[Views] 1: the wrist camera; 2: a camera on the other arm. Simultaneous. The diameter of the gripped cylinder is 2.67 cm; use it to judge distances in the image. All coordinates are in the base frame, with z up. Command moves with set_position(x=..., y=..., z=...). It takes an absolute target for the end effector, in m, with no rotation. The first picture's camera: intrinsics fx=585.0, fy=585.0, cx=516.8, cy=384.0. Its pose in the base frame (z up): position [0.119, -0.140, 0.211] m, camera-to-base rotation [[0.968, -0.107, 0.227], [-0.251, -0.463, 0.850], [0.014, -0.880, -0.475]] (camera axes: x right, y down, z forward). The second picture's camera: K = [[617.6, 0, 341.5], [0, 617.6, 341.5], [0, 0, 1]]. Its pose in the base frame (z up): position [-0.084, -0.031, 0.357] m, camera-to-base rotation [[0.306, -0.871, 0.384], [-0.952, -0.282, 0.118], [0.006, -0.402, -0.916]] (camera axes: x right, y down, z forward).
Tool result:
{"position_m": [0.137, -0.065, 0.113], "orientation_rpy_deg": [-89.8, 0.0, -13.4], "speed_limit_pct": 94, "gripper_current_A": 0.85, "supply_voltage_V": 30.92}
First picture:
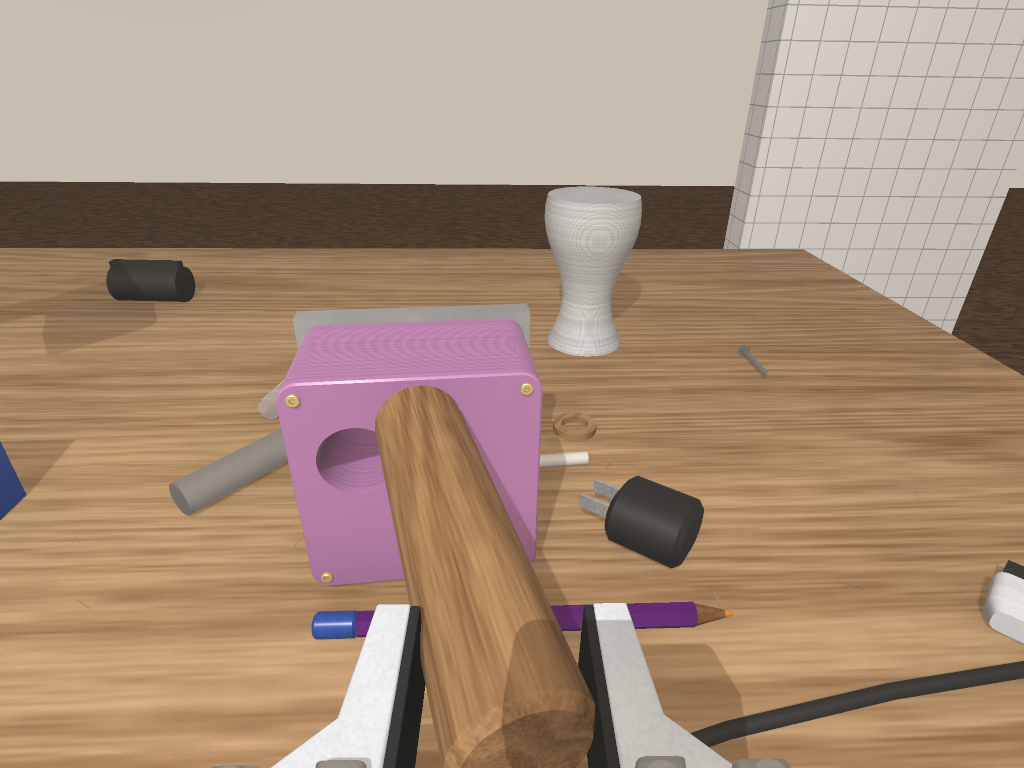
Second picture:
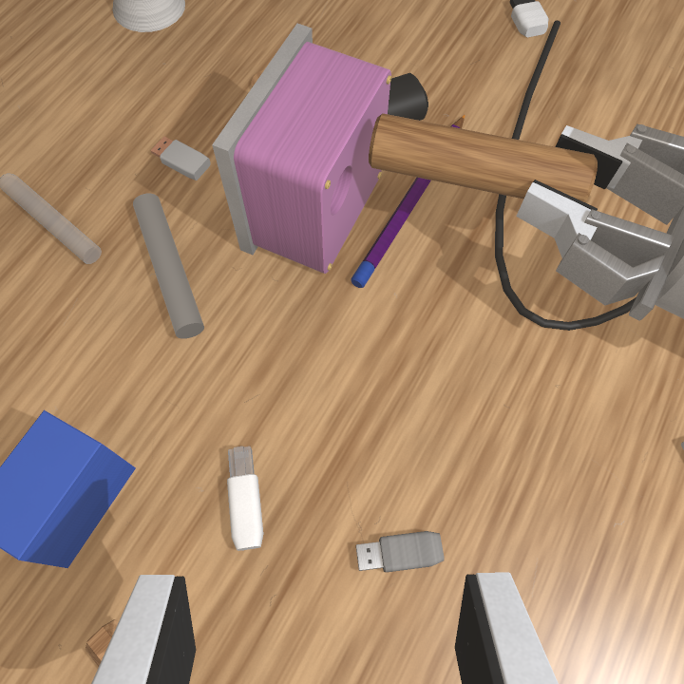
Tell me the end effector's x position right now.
0.137 m
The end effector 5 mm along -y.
set_position(x=0.137, y=-0.070, z=0.113)
